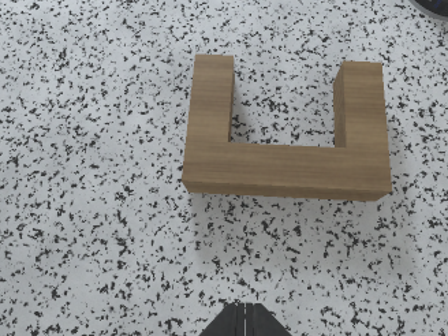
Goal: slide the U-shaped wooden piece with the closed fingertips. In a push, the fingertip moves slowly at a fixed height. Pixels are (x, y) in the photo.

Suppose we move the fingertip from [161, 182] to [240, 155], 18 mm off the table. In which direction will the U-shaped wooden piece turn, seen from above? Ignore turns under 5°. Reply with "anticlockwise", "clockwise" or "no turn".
no turn

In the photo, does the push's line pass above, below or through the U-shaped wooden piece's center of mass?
Through it

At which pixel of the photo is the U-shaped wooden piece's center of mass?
[284, 140]

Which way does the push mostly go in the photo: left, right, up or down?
right
